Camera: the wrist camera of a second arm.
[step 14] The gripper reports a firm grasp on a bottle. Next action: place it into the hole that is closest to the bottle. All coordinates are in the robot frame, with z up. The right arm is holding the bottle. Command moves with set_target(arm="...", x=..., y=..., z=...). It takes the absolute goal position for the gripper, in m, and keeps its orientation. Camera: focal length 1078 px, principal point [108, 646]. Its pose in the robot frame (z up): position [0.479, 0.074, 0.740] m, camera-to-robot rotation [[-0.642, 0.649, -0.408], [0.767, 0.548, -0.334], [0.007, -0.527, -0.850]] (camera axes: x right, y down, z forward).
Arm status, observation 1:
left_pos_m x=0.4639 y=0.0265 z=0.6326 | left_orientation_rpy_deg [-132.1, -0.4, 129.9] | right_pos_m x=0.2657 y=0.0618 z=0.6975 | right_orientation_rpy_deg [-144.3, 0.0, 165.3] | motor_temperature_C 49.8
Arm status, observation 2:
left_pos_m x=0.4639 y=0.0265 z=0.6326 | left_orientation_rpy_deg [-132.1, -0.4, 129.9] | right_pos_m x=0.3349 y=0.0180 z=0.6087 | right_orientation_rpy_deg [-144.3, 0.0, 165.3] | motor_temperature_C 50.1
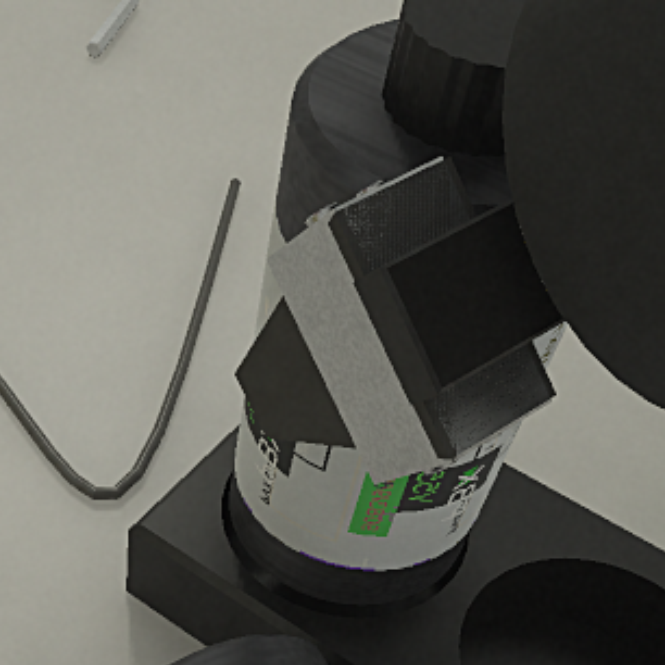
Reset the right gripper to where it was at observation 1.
set_target(arm="right", x=0.2657, y=0.0618, z=0.6975)
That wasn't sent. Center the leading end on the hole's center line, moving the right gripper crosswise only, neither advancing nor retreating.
set_target(arm="right", x=0.3349, y=0.0180, z=0.6087)
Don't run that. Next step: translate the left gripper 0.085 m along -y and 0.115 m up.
set_target(arm="left", x=0.4639, y=-0.0585, z=0.7476)
